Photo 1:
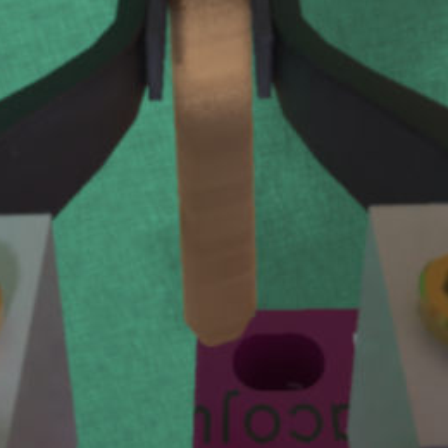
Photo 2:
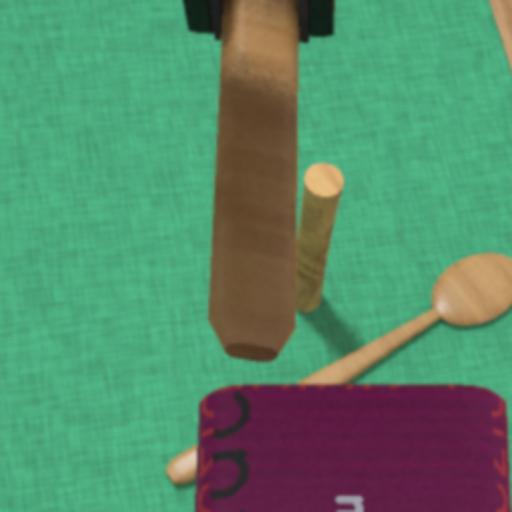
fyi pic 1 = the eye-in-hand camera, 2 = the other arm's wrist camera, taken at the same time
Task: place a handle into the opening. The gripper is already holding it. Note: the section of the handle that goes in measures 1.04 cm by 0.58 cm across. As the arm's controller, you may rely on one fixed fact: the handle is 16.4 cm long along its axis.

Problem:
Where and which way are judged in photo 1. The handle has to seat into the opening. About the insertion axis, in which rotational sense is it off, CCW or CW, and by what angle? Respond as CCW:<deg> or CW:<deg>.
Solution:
CCW:19.6
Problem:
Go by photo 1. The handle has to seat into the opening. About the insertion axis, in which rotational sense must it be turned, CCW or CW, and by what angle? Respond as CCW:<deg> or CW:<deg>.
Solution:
CW:19.6
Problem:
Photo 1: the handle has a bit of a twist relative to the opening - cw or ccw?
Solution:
ccw
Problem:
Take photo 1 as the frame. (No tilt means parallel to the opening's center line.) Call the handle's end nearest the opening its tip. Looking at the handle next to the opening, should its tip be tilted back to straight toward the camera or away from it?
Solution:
Its tip should be tilted back away from the camera.
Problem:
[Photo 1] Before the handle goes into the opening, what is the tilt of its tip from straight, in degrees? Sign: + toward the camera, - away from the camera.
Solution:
+7.4°
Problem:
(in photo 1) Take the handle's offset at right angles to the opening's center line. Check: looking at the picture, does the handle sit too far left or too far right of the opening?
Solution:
Too far left
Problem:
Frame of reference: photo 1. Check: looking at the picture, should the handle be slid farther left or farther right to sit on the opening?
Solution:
Farther right
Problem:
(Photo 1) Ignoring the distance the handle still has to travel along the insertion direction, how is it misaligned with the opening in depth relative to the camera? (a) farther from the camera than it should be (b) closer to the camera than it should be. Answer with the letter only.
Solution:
b
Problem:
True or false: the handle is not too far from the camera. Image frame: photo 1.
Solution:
True
